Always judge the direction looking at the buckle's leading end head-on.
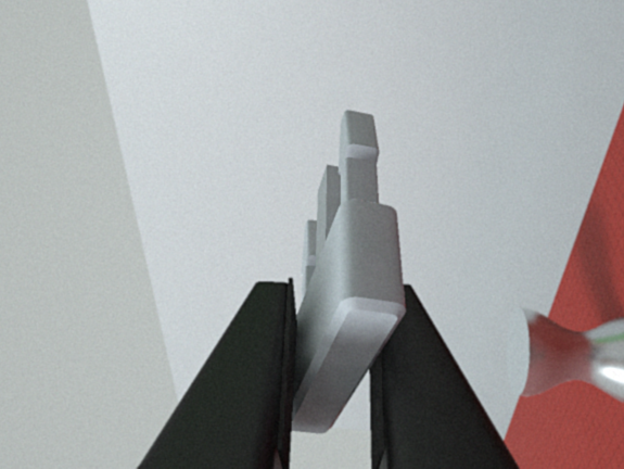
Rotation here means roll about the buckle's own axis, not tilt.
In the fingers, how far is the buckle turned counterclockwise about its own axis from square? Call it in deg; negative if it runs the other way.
+14

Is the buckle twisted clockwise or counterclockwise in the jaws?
Counterclockwise
